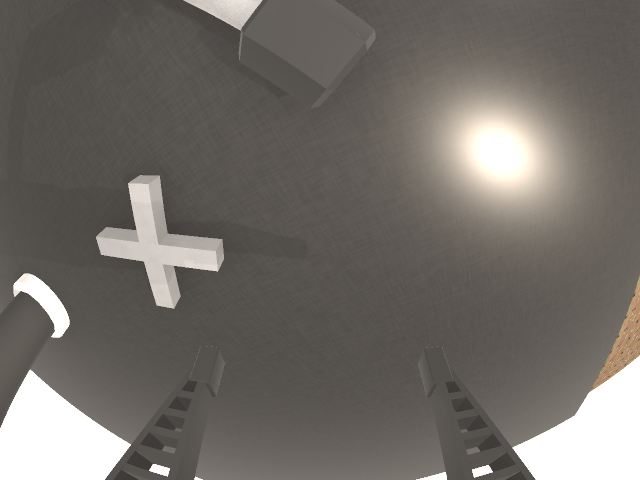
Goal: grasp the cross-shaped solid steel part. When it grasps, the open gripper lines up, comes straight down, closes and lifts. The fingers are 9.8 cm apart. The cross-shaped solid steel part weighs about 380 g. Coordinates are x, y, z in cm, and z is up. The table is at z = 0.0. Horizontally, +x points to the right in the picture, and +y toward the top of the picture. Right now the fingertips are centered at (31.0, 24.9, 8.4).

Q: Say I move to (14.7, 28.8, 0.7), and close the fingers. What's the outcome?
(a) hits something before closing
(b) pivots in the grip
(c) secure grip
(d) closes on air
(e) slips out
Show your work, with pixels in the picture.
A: Open fingertips: (66, 220) and (155, 216)
Their height above the table: 0.7 cm
Way in: a finger hits the cross-shaped solid steel part at (148, 213).
Answer: a

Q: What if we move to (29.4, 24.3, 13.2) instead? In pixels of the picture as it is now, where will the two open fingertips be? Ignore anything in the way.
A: (169, 440) and (403, 453)

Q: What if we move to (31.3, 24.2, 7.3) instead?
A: (236, 347) and (419, 347)

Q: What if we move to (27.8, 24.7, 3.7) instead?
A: (195, 294) and (351, 298)

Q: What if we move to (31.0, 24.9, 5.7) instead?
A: (233, 317) and (409, 318)

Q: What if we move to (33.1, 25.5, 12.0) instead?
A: (251, 419) and (485, 405)

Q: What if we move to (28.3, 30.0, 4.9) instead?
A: (172, 230) and (369, 229)

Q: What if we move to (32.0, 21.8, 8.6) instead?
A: (252, 392) and (425, 389)

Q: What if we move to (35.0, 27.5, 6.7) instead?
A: (303, 295) and (493, 289)
